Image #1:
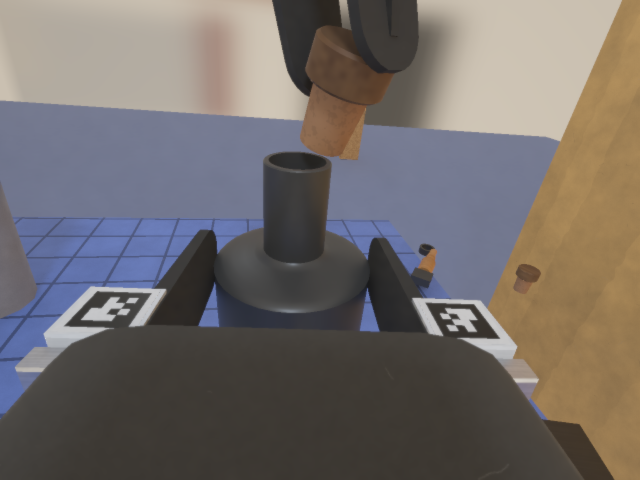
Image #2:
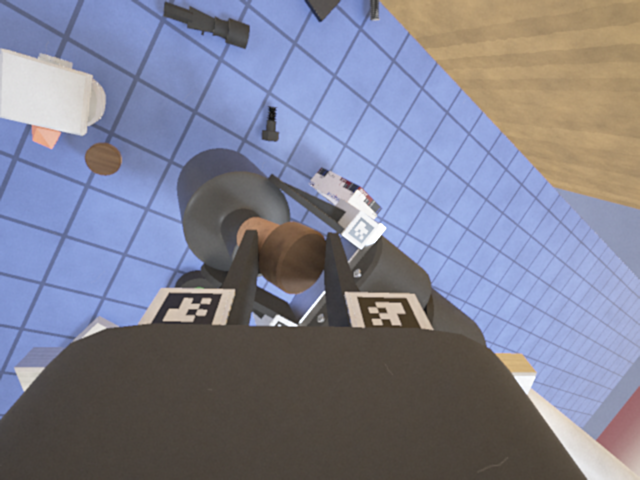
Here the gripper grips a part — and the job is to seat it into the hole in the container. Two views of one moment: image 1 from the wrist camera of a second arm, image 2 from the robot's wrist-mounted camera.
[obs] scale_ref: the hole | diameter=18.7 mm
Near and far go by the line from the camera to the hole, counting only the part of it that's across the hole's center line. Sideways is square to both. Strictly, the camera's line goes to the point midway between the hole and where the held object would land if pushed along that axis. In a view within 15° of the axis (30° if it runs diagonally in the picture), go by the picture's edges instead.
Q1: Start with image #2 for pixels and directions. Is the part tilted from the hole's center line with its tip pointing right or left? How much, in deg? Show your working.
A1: Tip at [253, 235]
30 mm back along its center line: [301, 261]
If it were straight, that would be at [273, 269]
The difference has a component of 28.7 px right
At about 2.84 px/mm, that's 28.7 / 2.84 = 10.1 mm
Its rear end leans asin(10.1 / 30) = 20° that way, so its tip points left
=> 20° left
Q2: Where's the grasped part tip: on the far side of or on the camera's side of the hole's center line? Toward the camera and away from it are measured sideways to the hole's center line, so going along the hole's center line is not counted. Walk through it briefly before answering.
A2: Image #2: tip at [253, 235], hole at [257, 256]
Image #1: tip at [321, 142], hole at [297, 160]
Let g be the gap along the axis, d the offset away from image #2's camera, and s the offset to the right in image #2
s ≈ 2.8 mm
In image #2 it looks -8.6 mm out along the axis: 0.51 g + 0.86 d - 0.02 s = -8.6
In image #1 it looks 6.4 mm out along the axis: 0.96 g - 0.26 d - 0.13 s = 6.4
Solving: g = 3.8 mm, d = -12.2 mm
=> Camera's side
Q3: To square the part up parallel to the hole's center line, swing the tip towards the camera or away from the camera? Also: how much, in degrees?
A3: 8° away
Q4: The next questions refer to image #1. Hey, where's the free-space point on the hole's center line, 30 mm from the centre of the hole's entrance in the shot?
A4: [302, 55]
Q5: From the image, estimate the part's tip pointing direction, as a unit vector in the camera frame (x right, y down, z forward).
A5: [-0.31, 0.67, 0.67]
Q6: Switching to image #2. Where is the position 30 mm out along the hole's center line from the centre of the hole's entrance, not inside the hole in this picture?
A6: [277, 292]
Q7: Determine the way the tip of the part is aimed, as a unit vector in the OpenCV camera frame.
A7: [-0.69, -0.31, 0.65]
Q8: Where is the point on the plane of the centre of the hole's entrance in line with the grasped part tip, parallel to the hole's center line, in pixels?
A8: [251, 231]
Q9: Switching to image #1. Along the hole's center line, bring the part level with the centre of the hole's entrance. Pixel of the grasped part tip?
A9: [321, 153]
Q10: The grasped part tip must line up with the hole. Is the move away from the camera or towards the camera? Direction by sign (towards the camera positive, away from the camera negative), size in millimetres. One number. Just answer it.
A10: 9.9
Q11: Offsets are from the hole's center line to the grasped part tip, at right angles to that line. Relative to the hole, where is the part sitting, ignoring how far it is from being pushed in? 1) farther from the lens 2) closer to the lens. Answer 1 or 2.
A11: 1
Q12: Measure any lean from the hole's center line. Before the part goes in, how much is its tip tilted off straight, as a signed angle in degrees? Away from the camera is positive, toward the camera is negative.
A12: +16°
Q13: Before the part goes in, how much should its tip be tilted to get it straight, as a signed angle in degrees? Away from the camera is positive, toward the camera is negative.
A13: -16°
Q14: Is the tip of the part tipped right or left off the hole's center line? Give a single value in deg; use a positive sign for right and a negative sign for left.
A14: -14
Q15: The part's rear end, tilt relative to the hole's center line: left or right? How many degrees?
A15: 14° right
